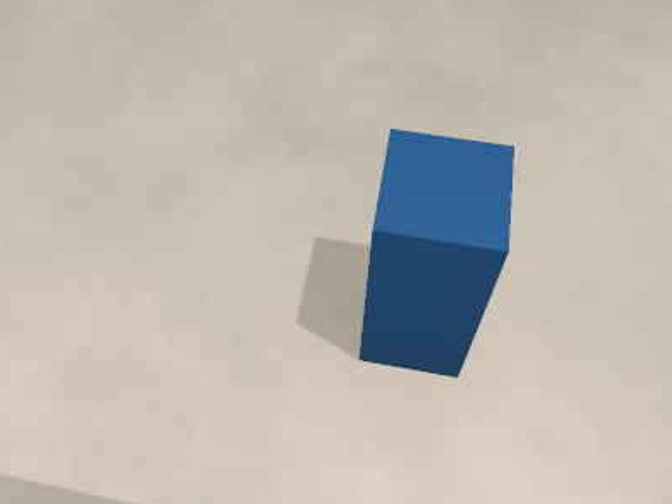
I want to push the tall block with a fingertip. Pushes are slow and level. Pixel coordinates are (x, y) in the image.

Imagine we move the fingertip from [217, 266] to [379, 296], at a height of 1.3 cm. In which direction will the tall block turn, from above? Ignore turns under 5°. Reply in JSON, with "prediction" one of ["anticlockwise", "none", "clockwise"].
{"prediction": "none"}
